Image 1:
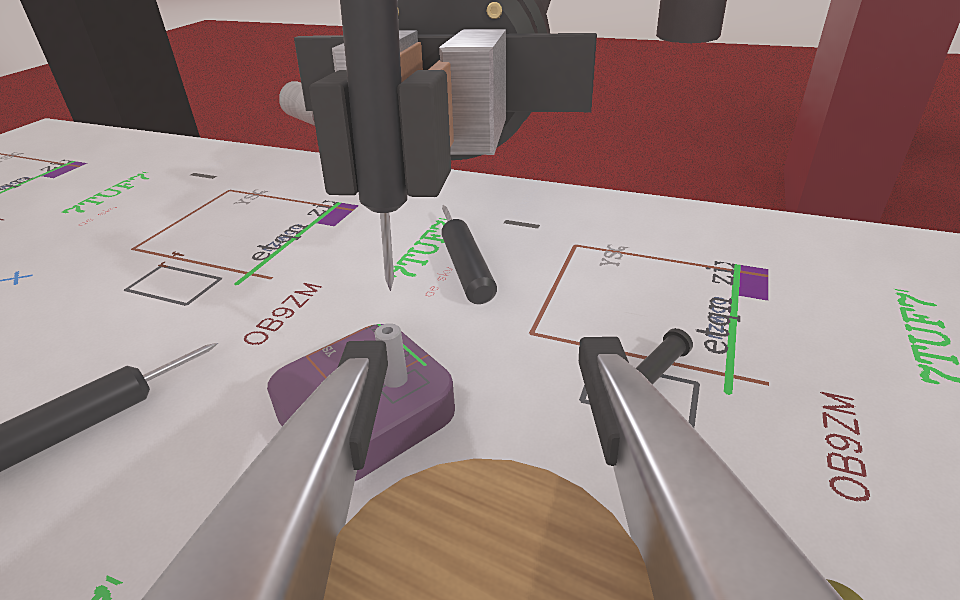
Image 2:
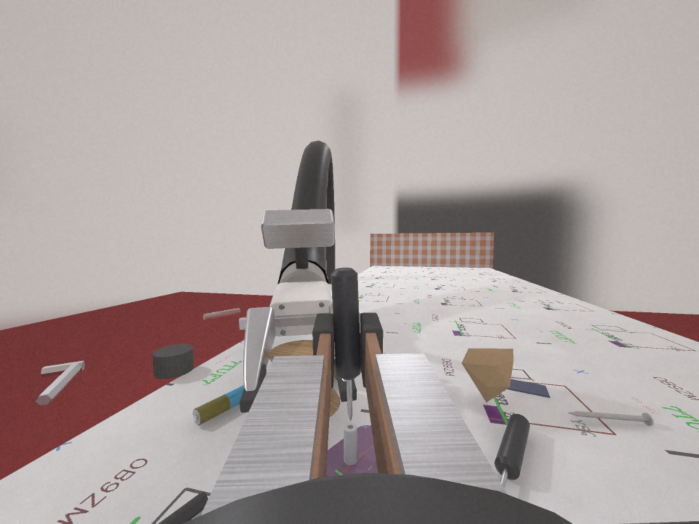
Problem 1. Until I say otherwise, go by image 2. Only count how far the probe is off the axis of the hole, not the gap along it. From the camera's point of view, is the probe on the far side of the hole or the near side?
The near side
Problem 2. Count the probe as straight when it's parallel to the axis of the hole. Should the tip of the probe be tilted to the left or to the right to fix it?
The tip should be tilted to the left.
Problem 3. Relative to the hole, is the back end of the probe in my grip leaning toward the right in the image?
No
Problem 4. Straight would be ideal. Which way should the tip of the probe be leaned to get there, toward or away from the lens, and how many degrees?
Toward the lens, 5°
